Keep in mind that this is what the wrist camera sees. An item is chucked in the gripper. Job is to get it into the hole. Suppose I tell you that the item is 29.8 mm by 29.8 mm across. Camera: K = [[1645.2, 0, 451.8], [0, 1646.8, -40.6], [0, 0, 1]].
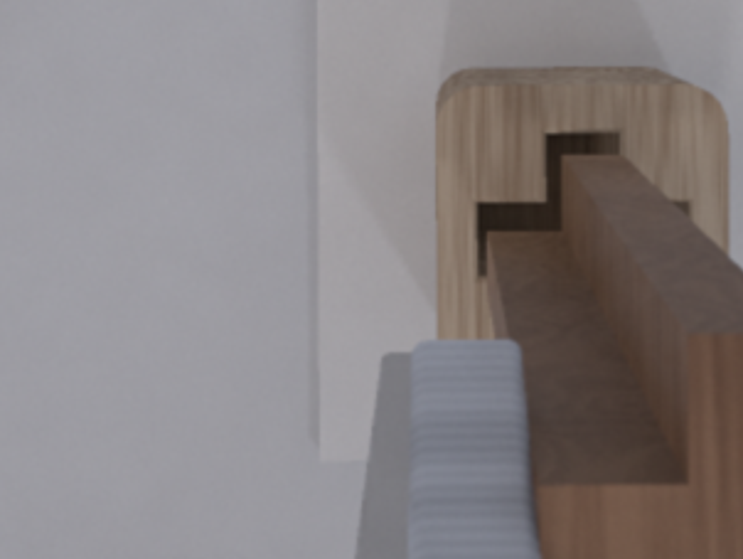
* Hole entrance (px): (583, 239)
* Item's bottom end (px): (593, 261)
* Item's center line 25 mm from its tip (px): (612, 296)
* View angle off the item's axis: 11°
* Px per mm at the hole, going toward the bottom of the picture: 6.6

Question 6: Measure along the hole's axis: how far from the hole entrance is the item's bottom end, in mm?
Can't tell exactly when looking along the axis: about 0 to 24 mm. A side view would settle it.
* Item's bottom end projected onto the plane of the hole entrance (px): (580, 238)

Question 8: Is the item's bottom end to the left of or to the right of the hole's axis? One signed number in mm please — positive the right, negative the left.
-0.5

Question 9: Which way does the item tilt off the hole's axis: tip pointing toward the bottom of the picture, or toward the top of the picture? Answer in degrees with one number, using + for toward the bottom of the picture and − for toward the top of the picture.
0
